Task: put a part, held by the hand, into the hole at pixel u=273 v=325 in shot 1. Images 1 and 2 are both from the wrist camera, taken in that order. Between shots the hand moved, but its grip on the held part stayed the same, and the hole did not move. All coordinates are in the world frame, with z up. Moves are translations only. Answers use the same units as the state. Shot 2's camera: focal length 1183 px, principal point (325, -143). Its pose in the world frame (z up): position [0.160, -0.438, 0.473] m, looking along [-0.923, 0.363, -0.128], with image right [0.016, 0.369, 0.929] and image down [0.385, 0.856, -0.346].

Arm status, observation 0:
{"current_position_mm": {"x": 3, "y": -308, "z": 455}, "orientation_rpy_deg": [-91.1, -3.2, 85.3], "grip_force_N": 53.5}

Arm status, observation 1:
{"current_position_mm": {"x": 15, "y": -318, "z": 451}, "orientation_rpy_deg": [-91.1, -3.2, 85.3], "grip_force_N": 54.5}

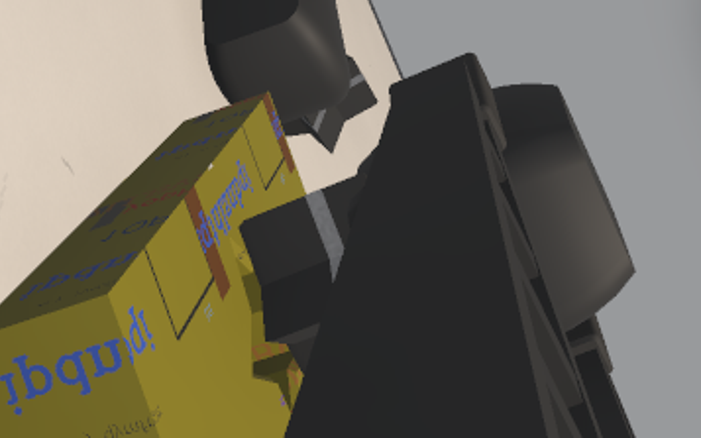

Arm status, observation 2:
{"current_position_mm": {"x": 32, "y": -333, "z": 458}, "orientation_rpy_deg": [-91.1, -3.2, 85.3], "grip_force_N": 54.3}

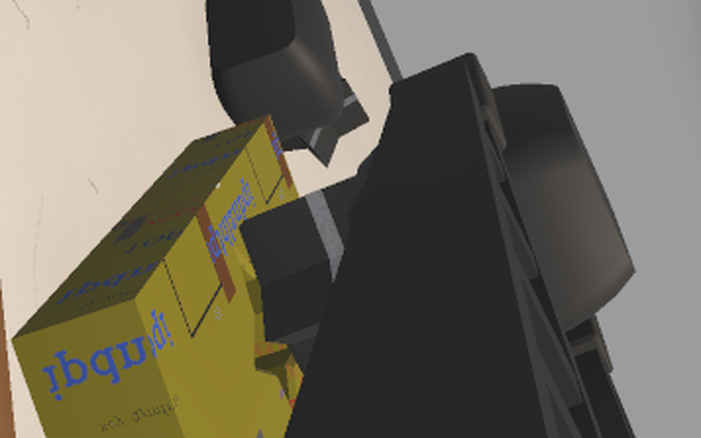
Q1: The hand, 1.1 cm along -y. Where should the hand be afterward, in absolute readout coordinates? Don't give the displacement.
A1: {"x": 32, "y": -344, "z": 458}
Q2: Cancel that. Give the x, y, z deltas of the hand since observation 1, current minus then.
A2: {"x": 17, "y": -15, "z": 7}
